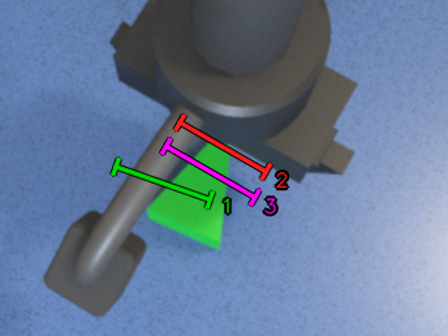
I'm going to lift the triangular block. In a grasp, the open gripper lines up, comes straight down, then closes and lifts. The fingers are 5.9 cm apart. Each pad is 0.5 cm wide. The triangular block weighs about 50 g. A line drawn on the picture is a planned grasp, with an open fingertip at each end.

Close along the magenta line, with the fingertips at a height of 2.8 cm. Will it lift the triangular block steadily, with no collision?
Yes
